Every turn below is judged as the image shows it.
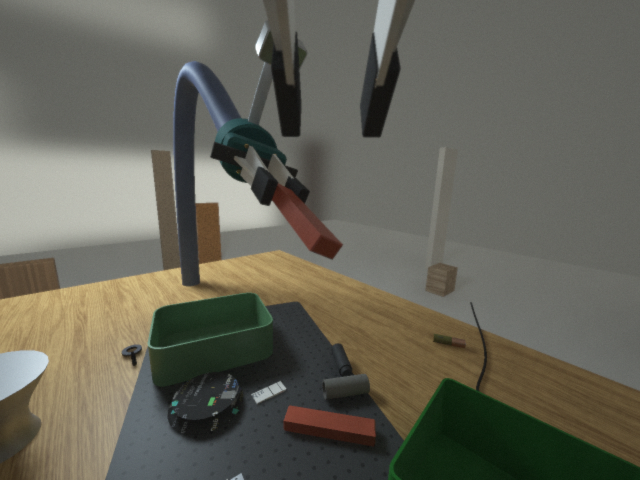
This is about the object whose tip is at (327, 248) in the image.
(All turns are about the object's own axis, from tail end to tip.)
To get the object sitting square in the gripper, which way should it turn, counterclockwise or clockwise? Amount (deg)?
counterclockwise, 12 degrees
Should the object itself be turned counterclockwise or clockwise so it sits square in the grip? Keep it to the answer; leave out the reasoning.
counterclockwise
